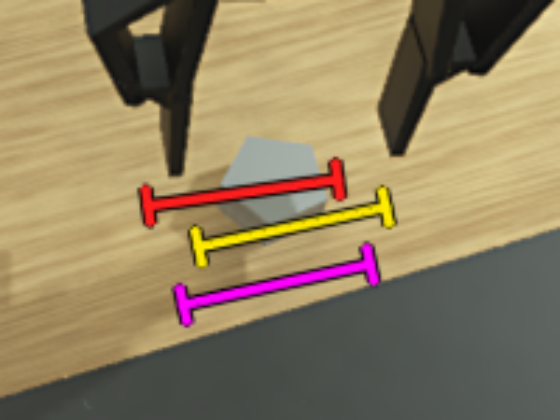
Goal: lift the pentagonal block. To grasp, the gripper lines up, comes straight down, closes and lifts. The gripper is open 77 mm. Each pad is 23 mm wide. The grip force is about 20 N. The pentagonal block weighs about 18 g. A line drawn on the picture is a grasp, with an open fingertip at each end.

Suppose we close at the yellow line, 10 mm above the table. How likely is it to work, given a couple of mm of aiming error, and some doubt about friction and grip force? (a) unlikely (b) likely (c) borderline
b
